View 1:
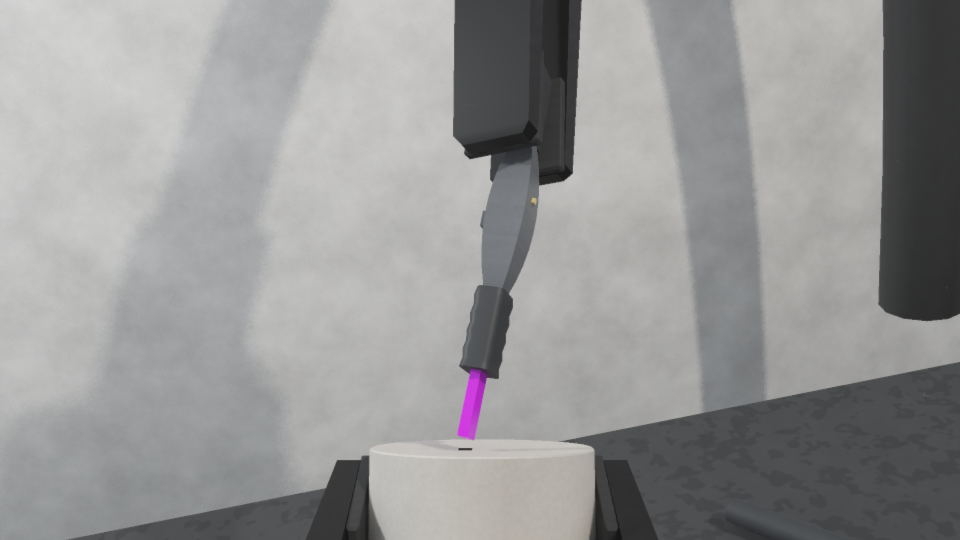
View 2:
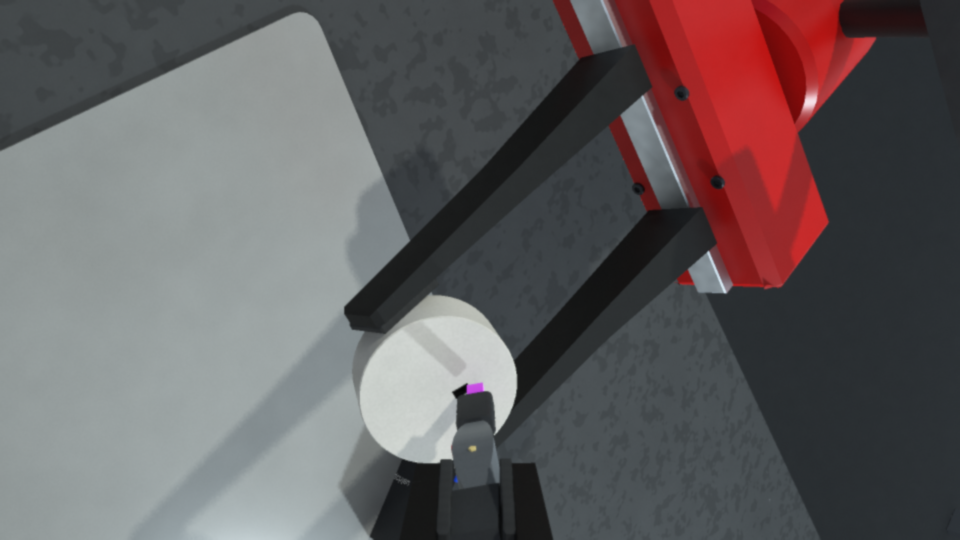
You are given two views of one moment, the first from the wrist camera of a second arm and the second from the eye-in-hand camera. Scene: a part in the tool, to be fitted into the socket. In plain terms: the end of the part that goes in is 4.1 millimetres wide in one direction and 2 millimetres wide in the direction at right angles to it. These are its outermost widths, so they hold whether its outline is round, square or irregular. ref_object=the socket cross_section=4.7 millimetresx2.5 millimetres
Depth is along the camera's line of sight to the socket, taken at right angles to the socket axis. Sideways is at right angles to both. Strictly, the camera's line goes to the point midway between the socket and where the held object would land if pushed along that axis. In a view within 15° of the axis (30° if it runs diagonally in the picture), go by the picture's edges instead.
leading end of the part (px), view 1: x=465, y=438
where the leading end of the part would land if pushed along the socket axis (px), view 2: x=473, y=383
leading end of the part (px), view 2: x=475, y=387

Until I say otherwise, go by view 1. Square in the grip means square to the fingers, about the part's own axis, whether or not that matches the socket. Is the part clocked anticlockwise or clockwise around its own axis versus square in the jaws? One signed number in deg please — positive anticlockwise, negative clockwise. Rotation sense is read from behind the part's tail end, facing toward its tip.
10.3
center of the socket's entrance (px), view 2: x=461, y=390
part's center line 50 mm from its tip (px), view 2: x=476, y=474

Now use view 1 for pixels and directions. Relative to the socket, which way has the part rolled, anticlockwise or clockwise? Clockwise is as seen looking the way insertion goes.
clockwise

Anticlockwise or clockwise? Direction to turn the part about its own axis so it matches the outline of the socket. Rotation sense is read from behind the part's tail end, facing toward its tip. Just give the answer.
anticlockwise

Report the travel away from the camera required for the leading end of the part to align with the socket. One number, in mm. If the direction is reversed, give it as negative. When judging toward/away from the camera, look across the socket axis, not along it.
4

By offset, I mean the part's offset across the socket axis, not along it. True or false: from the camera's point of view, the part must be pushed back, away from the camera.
True
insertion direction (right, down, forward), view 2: [-0.24, -0.30, 0.92]
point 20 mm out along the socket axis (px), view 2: x=480, y=427

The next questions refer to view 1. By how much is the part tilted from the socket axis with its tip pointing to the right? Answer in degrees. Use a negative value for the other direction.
-11.6

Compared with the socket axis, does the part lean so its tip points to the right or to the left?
left
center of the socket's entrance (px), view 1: x=465, y=449
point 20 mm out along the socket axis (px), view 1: x=465, y=338

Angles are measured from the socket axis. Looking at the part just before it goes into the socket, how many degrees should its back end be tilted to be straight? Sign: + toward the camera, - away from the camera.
+9.1°
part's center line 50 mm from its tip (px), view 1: x=518, y=182
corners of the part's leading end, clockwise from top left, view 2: x=467, y=384, x=482, y=382, x=484, y=389, x=468, y=391
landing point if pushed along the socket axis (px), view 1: x=465, y=450

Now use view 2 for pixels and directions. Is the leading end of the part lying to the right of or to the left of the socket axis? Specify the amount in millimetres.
right, 4 mm

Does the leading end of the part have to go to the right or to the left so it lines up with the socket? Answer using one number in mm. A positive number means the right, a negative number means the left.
-4

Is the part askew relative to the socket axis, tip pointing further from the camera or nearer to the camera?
further

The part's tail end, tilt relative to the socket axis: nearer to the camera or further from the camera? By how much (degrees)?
nearer, 11.1 degrees
